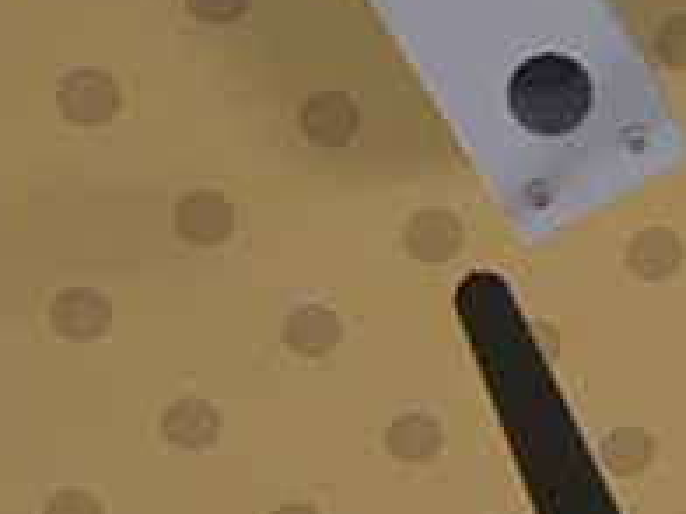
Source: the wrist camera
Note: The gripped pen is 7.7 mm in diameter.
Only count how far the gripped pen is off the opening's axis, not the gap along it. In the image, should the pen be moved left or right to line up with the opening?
Right

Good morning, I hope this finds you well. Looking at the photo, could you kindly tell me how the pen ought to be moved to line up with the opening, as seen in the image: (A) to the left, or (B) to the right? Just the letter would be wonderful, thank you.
B

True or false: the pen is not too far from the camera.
False

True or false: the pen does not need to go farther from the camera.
True

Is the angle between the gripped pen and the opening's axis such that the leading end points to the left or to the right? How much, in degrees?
left, 9 degrees

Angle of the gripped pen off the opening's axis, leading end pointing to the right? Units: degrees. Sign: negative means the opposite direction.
-9
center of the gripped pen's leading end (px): (471, 272)
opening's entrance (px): (550, 94)
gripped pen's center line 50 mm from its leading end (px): (542, 434)
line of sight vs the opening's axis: 16 degrees
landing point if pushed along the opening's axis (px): (471, 266)
